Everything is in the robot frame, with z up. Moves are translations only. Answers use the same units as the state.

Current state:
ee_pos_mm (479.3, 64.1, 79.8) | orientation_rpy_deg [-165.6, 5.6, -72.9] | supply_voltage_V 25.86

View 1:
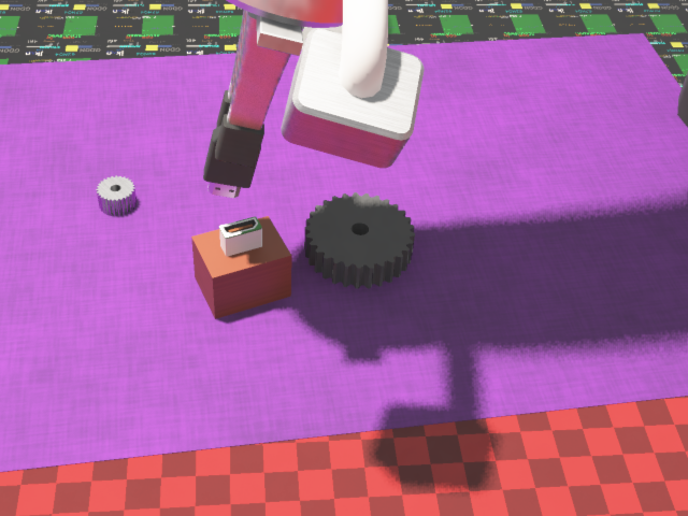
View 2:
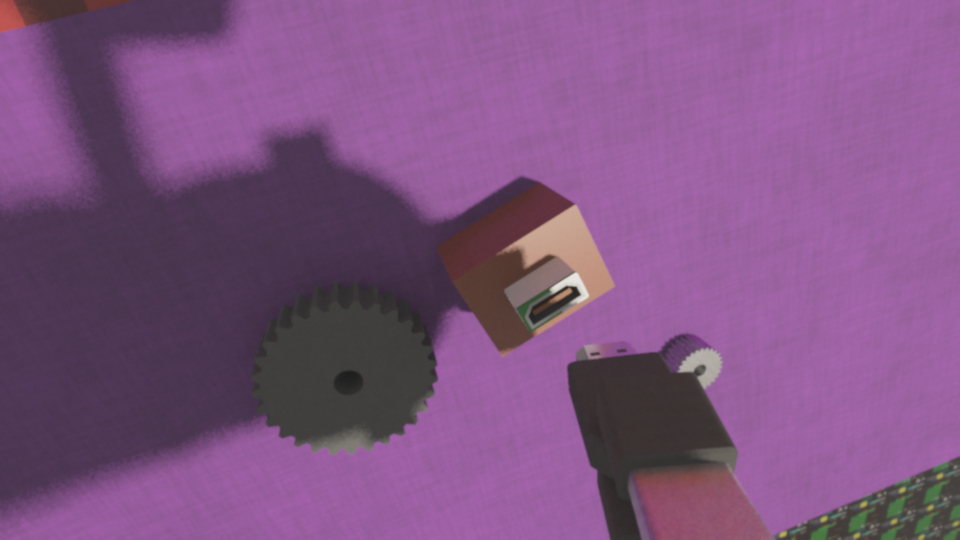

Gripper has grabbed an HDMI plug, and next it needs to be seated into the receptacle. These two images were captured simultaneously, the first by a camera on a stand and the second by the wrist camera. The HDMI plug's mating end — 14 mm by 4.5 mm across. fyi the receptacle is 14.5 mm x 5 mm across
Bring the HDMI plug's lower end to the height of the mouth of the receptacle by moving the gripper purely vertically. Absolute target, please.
(479.3, 64.1, 67.9)
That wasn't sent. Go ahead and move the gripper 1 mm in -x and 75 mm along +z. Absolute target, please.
(478.3, 64.1, 154.8)
